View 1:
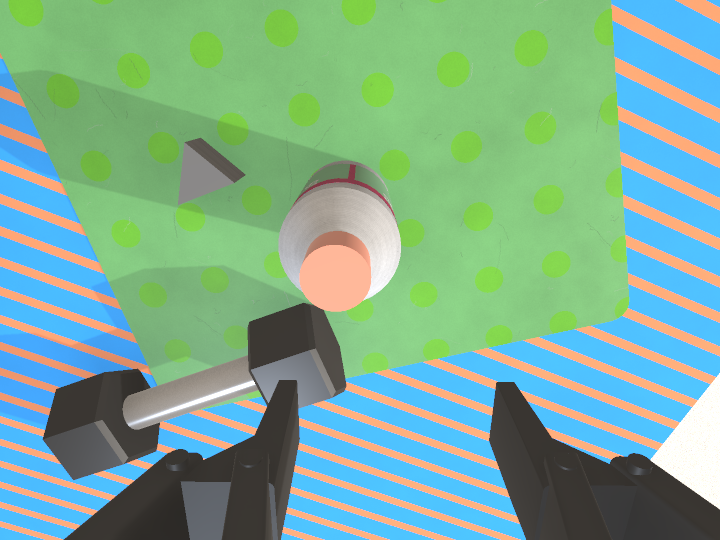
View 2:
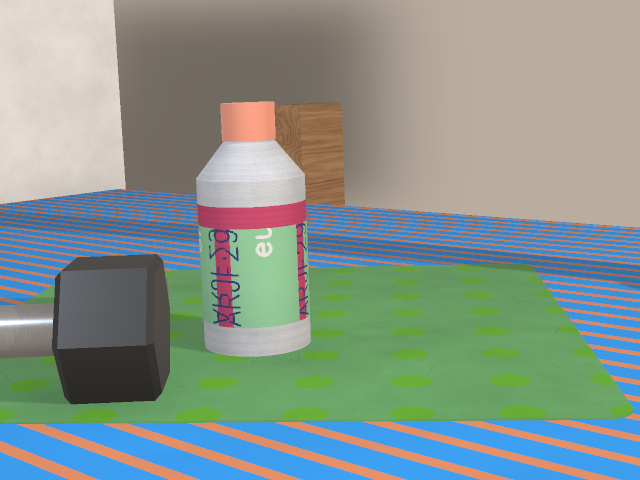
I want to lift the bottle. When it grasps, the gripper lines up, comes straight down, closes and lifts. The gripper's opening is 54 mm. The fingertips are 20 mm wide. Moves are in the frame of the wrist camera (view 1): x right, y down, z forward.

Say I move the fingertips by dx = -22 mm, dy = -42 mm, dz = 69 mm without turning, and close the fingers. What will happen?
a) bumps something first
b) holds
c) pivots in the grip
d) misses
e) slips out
b

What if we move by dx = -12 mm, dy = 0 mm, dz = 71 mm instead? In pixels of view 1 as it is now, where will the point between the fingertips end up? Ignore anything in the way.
(355, 362)

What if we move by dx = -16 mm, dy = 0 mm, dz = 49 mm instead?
(344, 373)
